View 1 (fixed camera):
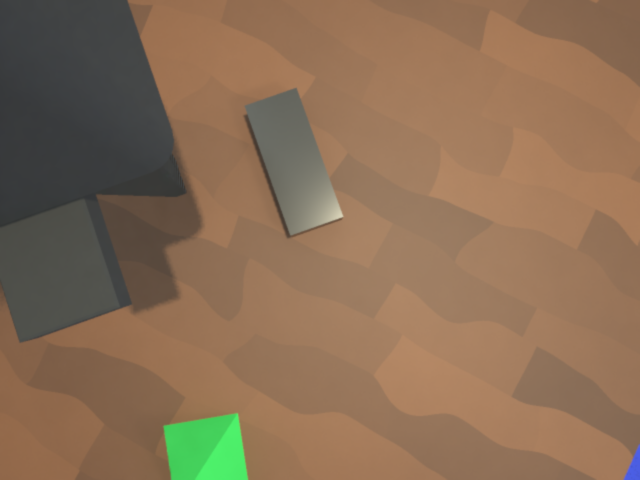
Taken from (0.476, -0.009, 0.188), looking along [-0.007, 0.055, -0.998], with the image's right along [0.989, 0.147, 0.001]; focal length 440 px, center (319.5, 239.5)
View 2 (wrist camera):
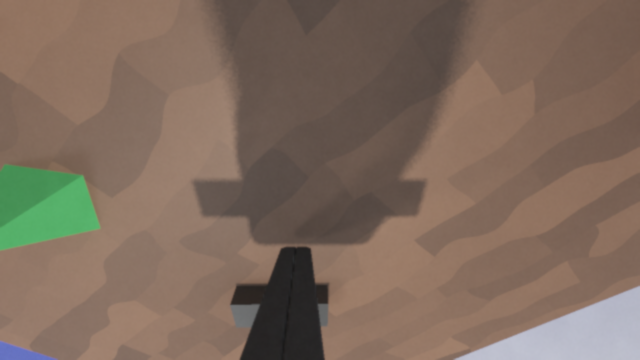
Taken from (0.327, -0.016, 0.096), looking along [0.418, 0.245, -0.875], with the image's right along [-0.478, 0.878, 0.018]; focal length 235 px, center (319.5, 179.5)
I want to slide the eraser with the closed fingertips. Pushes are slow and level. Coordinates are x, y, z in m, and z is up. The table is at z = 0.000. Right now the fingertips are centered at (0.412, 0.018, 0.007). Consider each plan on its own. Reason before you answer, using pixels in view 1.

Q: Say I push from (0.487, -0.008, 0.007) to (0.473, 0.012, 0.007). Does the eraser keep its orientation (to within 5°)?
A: Center of mass: (294, 164)
Path: (345, 266) to (318, 214)
The line of the push goes through the center of mass.
That leaves almost no lever to turn it.
Answer: Yes

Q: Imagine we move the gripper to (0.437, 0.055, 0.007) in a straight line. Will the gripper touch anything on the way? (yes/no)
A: Path of the gripper's tip: (176, 178) to (250, 101)
Height above the table: 0.007 m to 0.007 m
After 0.039 m, a finger hits the eraser at (245, 106).
Answer: yes

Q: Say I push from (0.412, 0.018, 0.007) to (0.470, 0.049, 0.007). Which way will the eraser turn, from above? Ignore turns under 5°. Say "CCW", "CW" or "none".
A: Center of mass: (294, 164)
Path: (176, 178) to (324, 126)
Looking along the push, its line passes 0.011 m left of the center of mass.
Pushing on the left turns it clockwise.
Answer: CW

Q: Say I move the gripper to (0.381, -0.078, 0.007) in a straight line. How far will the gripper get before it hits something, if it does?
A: Path of the gripper's tip: (176, 178) to (61, 397)
Height above the table: 0.007 m to 0.007 m
Nothing is in the way.
Answer: All the way

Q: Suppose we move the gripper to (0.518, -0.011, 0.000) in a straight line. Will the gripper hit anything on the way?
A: Path of the gripper's tip: (176, 178) to (415, 283)
Height above the table: 0.007 m to 0.000 m
After 0.046 m, a finger hits the eraser at (283, 215).
Answer: Yes.
